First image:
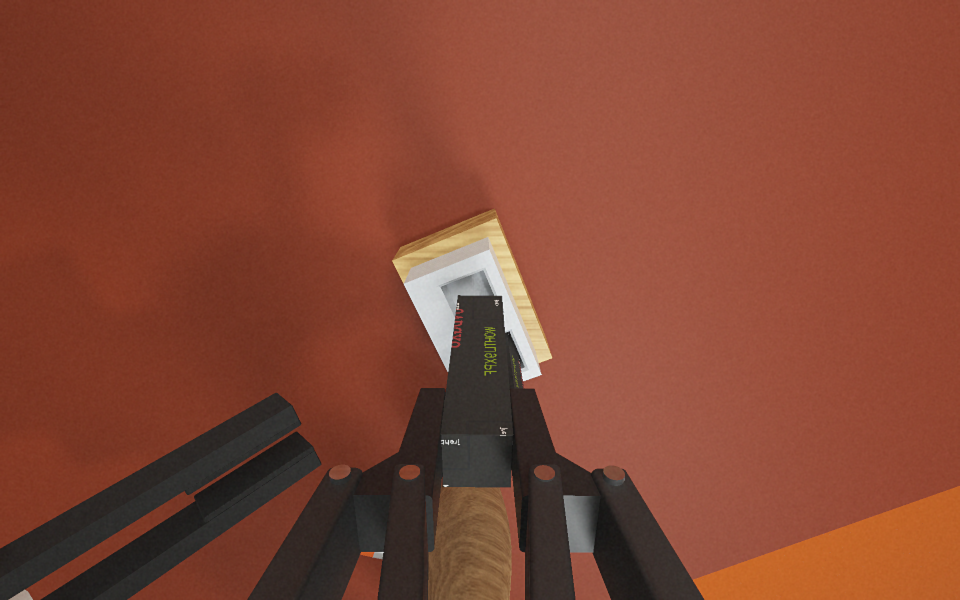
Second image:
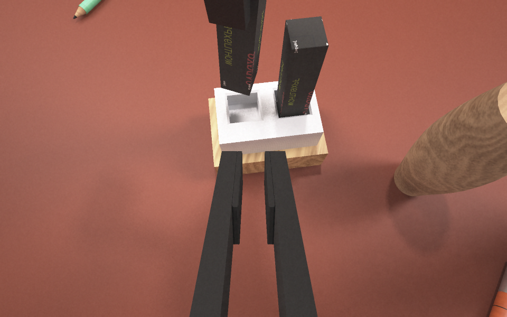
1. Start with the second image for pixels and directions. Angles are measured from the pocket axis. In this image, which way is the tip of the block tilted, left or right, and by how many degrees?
Left, 4 degrees
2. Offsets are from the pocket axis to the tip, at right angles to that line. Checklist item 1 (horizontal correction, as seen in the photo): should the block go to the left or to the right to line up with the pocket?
Right
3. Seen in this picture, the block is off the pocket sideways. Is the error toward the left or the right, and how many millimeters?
Toward the left, 1.4 mm
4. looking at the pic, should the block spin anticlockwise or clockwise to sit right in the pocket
anticlockwise
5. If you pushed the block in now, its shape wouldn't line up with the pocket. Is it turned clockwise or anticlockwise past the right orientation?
It's turned clockwise past it.
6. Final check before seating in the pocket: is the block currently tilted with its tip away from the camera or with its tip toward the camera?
It is tilted with its tip 2° away from the camera.
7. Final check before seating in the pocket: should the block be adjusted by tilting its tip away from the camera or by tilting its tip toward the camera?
It should be adjusted by tilting its tip 2° toward the camera.
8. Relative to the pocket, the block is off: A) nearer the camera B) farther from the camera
B
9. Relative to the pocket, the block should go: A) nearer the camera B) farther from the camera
A
